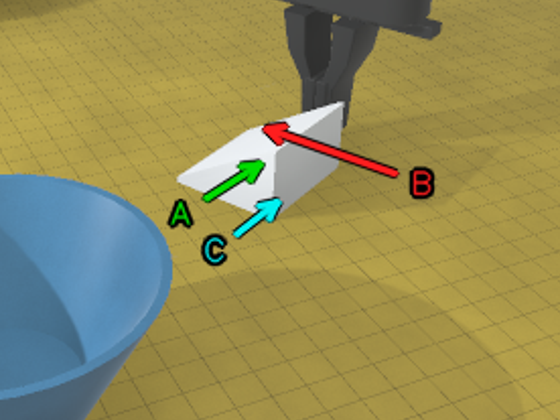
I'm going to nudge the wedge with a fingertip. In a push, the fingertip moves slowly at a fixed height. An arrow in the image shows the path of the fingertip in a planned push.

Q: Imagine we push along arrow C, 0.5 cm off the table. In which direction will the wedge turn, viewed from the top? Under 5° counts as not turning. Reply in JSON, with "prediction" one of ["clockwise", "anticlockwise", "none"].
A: {"prediction": "anticlockwise"}
